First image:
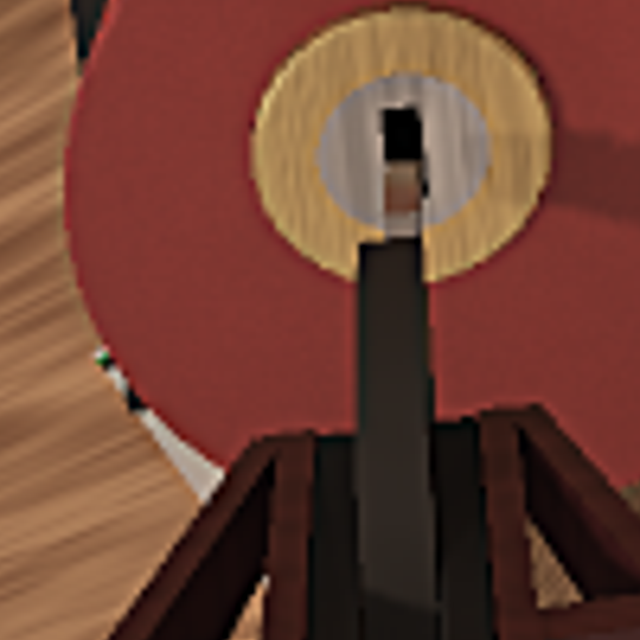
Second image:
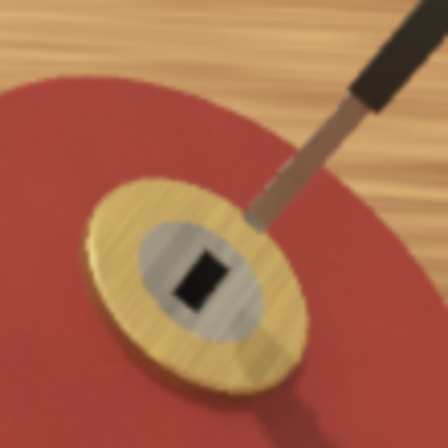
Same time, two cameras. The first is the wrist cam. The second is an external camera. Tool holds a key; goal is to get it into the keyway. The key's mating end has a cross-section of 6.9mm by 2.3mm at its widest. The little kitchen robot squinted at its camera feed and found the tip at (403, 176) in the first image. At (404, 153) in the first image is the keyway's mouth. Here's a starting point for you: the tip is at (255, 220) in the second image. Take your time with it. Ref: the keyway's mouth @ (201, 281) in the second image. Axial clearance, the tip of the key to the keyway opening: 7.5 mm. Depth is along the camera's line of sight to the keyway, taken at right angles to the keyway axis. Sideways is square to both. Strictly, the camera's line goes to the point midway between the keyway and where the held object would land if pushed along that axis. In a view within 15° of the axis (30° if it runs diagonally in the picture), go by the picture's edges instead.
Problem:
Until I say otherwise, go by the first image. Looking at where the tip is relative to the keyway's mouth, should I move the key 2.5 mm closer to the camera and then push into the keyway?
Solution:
Not yet. That move goes the wrong way. Tilt the key's tail end 3 degrees farther from the camera, pivoting on its tip. Move the key 2.5 mm farther from the camera. Then guide it straight in.
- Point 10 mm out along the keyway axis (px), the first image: (406, 228)
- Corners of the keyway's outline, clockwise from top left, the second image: (205, 248), (230, 269), (196, 315), (171, 293)
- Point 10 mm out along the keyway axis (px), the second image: (257, 219)
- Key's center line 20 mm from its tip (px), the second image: (374, 84)
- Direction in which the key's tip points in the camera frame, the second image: [-0.41, 0.66, 0.63]
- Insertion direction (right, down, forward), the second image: [-0.39, 0.63, 0.67]
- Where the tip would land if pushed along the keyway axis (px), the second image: (212, 267)
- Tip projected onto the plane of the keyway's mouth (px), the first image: (402, 122)
